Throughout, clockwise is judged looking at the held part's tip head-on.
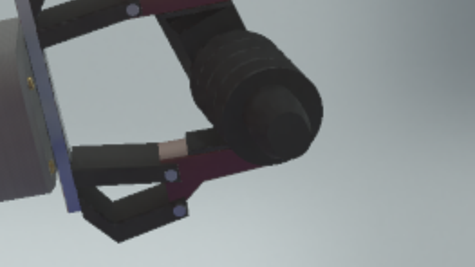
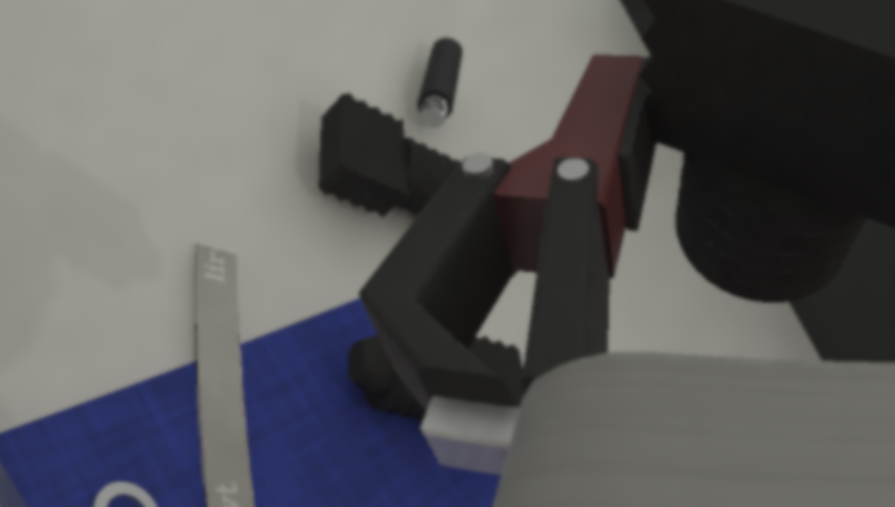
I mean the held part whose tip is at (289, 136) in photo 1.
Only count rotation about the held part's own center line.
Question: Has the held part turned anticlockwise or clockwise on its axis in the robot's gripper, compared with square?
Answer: anticlockwise
